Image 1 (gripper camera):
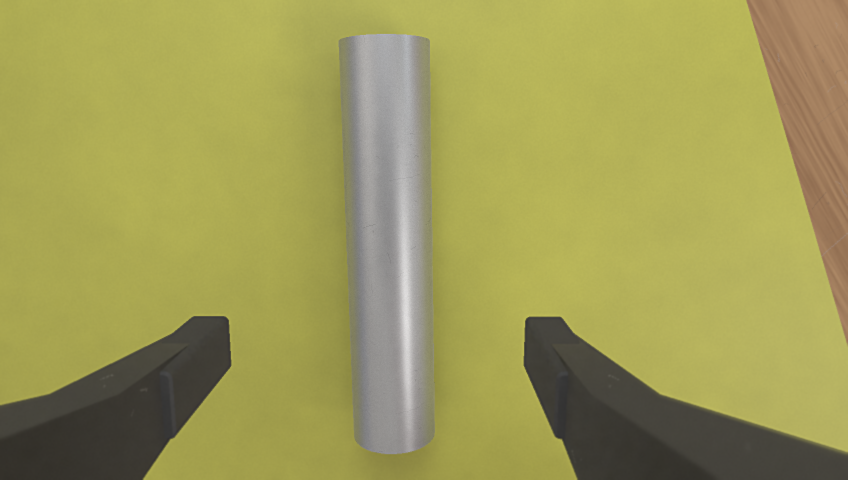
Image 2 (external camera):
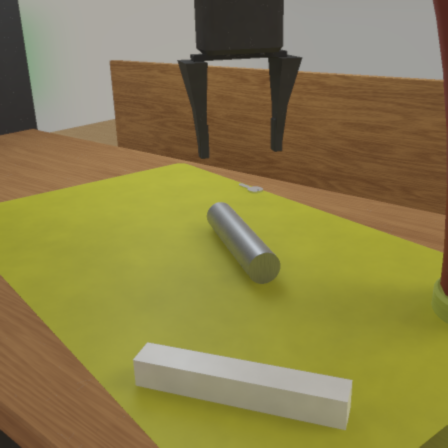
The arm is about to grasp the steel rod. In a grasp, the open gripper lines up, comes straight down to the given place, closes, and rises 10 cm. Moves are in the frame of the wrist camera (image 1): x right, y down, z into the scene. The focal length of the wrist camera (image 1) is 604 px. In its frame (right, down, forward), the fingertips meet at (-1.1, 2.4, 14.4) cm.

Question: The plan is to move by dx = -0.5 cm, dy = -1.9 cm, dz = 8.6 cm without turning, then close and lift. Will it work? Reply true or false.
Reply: false

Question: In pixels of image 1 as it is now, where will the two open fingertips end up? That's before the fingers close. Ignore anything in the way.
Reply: (291, 254) and (474, 255)

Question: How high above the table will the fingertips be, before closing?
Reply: 2.7 cm
